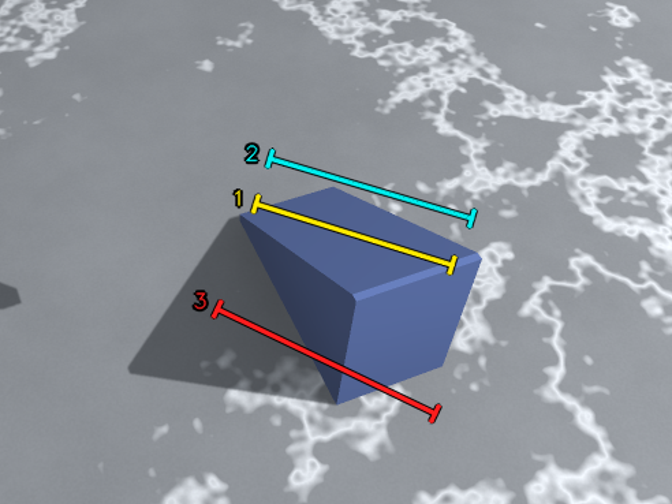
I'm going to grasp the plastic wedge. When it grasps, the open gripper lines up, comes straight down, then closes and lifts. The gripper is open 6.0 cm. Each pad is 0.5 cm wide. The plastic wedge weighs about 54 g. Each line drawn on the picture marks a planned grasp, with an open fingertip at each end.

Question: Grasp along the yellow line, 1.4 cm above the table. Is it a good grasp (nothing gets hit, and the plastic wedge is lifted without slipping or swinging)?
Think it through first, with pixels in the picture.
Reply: Open fingertips: [255, 203] and [452, 265]
Way in: clear.
The fingers overlap it by 1.5 cm from their tips.
They meet a corner or a slope.
That's too steep for friction to hold.
Answer: No.
